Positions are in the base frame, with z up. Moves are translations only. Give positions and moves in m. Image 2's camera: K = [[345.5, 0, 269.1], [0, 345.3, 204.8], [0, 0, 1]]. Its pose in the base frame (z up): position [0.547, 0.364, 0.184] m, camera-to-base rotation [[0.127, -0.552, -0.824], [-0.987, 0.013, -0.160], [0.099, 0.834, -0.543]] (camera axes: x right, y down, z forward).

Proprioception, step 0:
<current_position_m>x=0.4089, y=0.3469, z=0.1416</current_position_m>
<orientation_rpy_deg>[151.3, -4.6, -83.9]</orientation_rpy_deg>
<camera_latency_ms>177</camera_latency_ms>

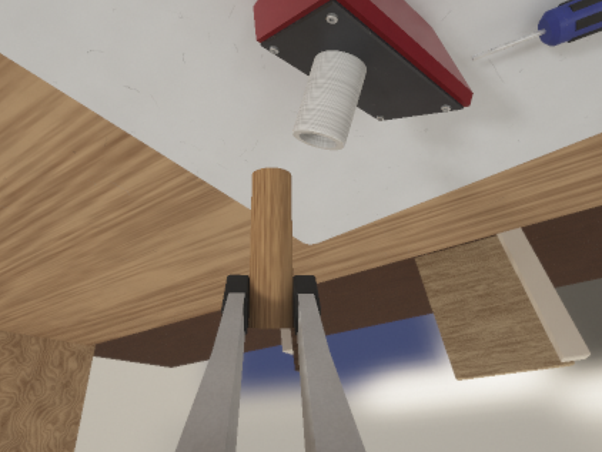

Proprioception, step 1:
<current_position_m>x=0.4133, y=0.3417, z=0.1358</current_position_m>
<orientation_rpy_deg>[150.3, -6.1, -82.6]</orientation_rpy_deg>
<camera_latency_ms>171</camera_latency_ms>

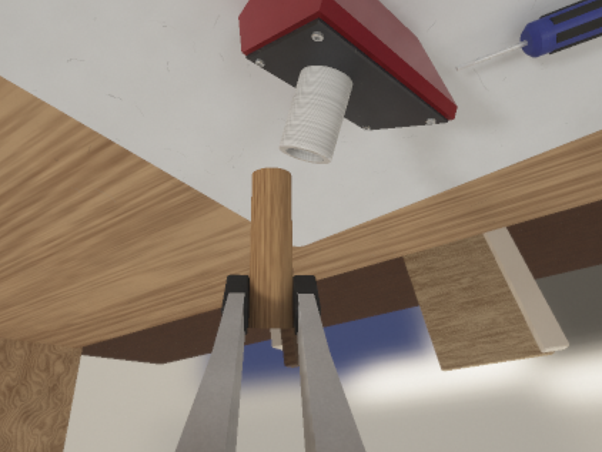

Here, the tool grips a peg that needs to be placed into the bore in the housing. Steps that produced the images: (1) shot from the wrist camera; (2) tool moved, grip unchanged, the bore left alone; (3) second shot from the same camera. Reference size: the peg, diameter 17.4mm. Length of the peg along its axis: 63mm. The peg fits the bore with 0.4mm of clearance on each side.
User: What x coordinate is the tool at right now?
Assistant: 0.4133
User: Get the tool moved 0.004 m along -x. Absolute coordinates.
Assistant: x=0.4093, y=0.3417, z=0.1358
